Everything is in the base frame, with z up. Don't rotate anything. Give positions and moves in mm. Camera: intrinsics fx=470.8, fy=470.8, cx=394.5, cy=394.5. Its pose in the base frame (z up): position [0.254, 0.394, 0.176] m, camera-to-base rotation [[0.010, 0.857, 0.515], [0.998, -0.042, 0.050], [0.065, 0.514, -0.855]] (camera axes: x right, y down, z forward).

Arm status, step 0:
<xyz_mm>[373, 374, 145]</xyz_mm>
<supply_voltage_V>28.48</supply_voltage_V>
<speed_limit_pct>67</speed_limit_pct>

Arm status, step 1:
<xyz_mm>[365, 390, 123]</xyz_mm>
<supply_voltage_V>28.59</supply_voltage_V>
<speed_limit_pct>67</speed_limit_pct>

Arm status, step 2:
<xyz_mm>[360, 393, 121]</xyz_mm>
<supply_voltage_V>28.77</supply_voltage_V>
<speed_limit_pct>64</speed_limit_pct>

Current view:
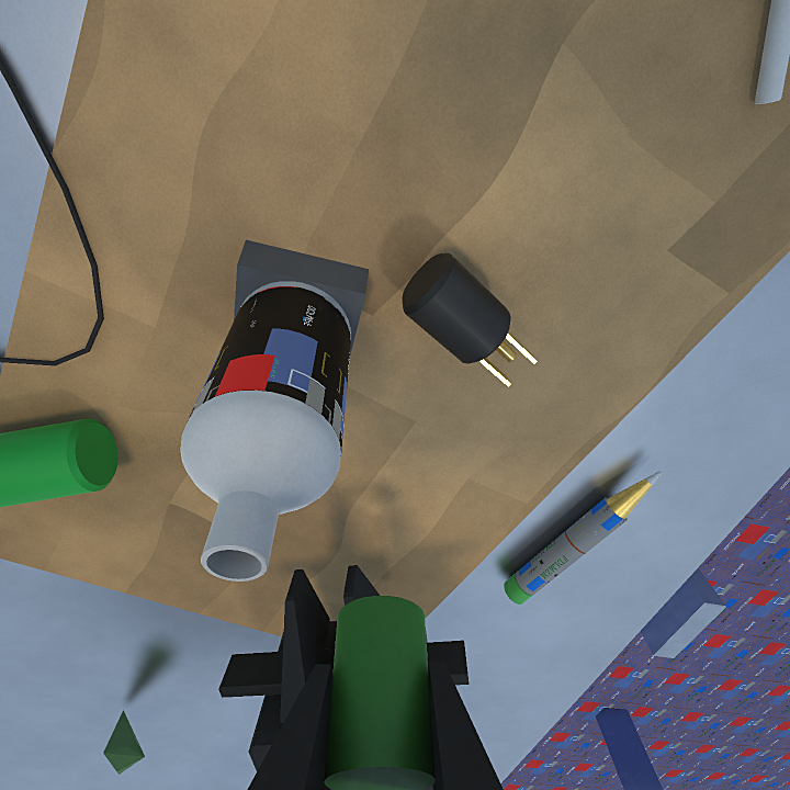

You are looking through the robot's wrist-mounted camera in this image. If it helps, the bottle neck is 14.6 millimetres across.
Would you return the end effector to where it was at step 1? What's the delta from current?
[5, -3, 2]
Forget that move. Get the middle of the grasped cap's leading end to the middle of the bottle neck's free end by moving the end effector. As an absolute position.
[344, 361, 117]
